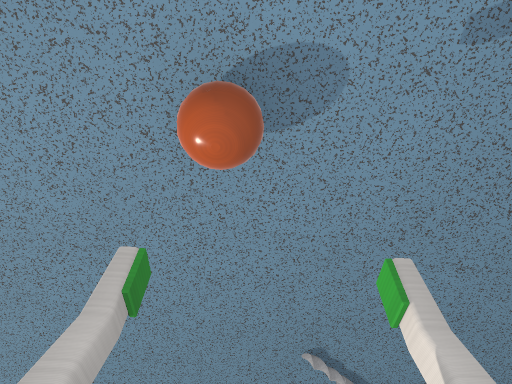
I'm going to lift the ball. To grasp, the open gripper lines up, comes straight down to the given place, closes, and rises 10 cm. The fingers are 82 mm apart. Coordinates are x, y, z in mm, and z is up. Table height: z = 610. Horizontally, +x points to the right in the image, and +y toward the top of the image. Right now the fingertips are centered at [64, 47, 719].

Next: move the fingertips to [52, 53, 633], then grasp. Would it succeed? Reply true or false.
true

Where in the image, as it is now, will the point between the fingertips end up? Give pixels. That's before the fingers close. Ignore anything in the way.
[242, 138]

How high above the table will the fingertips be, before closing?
23 mm
